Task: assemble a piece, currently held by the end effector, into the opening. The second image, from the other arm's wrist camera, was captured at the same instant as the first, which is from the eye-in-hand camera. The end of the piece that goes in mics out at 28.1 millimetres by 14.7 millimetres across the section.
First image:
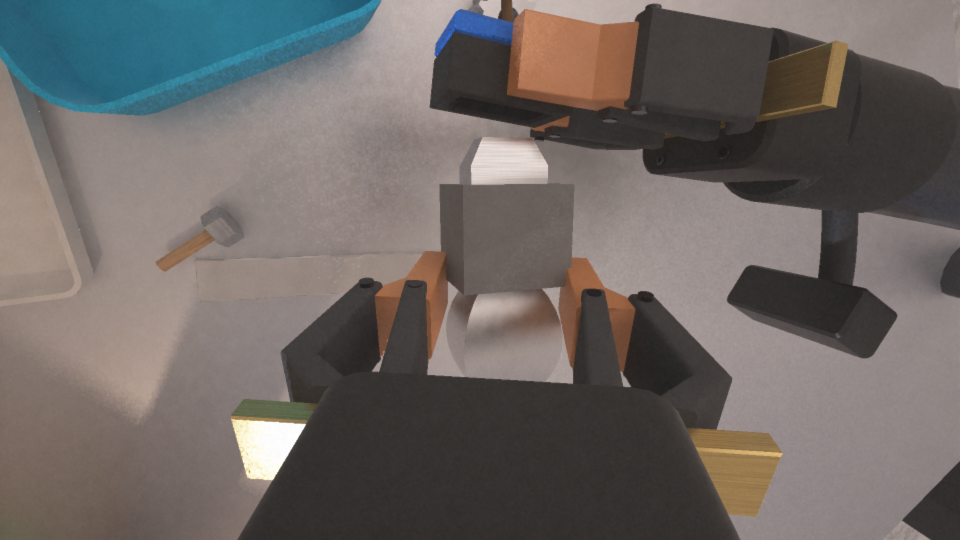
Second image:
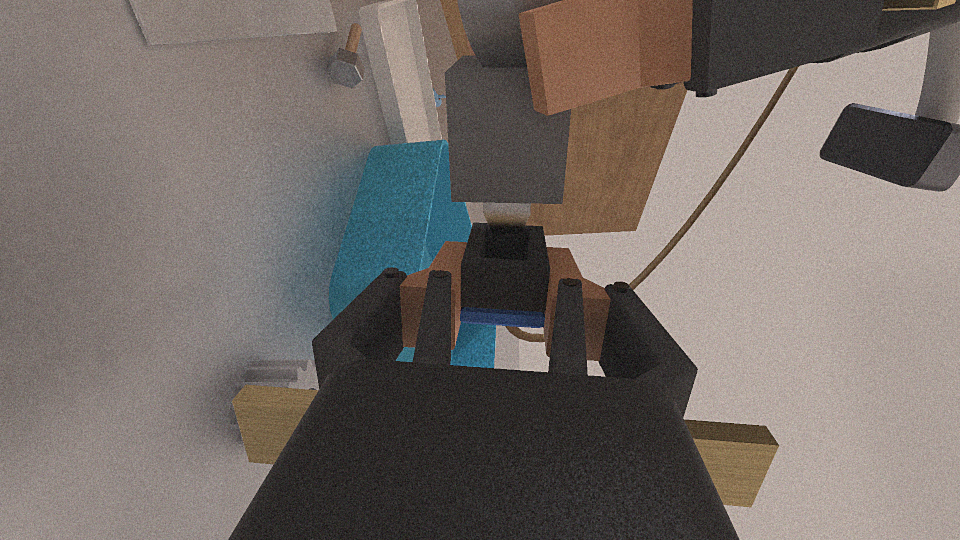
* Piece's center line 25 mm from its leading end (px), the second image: (509, 151)
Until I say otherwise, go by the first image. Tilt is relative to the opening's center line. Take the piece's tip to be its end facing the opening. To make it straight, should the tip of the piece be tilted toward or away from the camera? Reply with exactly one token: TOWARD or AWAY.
AWAY
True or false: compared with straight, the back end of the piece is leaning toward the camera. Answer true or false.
false
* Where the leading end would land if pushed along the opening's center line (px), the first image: (506, 113)
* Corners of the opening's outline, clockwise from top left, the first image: (448, 108), (461, 97), (548, 115), (527, 123)
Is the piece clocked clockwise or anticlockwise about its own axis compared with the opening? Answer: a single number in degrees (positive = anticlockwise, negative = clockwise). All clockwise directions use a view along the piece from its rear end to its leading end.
-0.4
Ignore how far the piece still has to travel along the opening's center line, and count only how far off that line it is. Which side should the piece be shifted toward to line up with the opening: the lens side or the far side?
the lens side
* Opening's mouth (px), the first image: (497, 111)
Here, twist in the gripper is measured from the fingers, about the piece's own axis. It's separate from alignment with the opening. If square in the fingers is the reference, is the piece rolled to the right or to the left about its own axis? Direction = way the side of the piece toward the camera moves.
Right
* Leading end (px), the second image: (507, 222)
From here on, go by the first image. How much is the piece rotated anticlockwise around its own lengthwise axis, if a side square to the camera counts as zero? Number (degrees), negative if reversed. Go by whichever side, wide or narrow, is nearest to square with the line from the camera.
-20.9
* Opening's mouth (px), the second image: (506, 241)
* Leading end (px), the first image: (503, 138)
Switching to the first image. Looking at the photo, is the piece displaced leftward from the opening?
No
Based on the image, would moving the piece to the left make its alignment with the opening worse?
No
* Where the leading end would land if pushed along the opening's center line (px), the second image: (506, 245)
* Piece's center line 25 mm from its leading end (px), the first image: (502, 210)
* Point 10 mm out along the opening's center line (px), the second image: (508, 215)
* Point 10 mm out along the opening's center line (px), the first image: (494, 141)
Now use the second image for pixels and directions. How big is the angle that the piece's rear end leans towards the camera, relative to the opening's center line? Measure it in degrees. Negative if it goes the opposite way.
7.8
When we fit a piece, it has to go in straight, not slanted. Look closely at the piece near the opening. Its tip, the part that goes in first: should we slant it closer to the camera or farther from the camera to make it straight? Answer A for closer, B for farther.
A
